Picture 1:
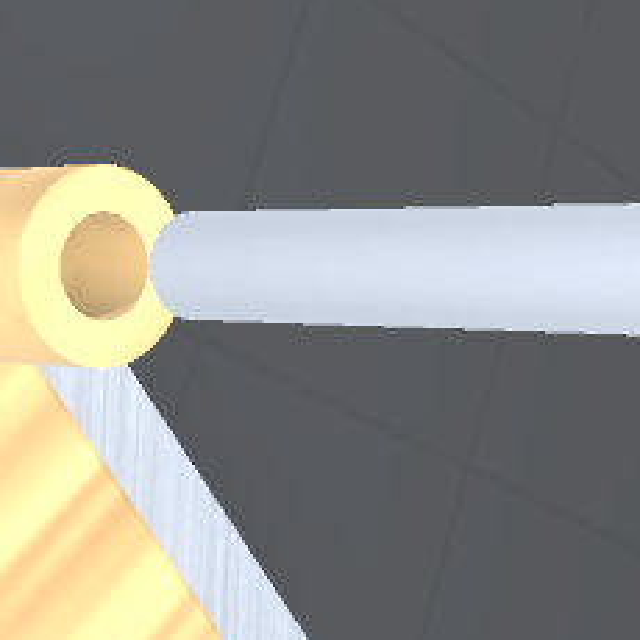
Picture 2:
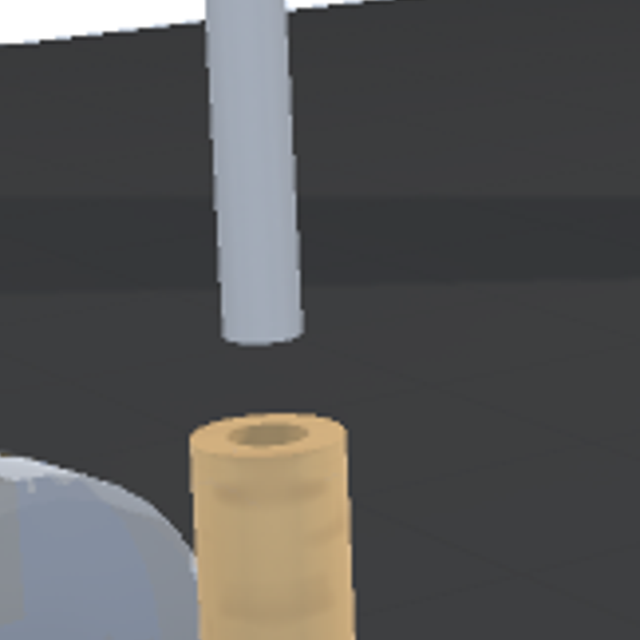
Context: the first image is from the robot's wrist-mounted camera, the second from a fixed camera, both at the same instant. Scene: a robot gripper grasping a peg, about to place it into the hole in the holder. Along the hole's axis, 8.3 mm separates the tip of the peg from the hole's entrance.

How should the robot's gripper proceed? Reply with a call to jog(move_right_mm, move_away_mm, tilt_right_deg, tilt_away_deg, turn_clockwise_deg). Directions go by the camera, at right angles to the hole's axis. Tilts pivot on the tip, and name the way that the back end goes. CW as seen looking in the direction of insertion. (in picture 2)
jog(0.0, -0.1, 0, 0, 0)
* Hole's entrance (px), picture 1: (104, 266)
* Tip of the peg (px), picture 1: (192, 265)
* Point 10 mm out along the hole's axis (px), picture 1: (212, 267)
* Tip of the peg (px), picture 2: (262, 333)
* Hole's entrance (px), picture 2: (267, 434)
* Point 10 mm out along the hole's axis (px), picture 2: (261, 313)
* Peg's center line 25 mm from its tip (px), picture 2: (246, 23)
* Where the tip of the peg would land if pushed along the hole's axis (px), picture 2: (267, 434)
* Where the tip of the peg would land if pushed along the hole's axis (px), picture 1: (104, 265)
